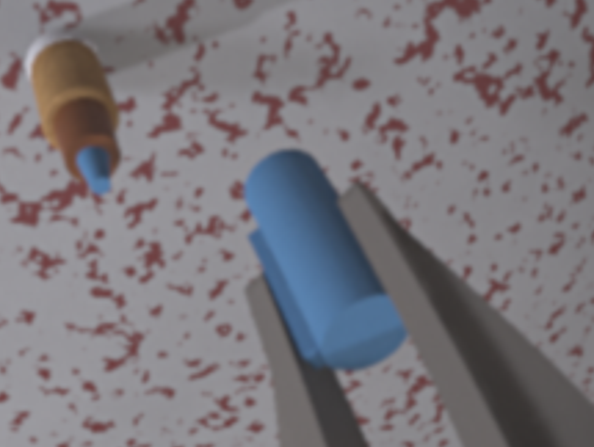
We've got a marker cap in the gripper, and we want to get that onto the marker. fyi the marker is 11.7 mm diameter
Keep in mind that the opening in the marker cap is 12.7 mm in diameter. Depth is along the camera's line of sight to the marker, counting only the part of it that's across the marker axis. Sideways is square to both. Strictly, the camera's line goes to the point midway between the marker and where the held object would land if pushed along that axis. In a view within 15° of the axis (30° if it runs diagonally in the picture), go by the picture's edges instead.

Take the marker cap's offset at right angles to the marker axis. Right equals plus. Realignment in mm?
-29.6 mm
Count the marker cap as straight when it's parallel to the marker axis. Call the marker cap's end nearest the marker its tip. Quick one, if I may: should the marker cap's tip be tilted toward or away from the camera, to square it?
Toward
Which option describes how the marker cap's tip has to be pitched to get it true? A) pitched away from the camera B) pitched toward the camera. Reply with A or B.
B
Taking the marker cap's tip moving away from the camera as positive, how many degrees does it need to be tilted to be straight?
-2°
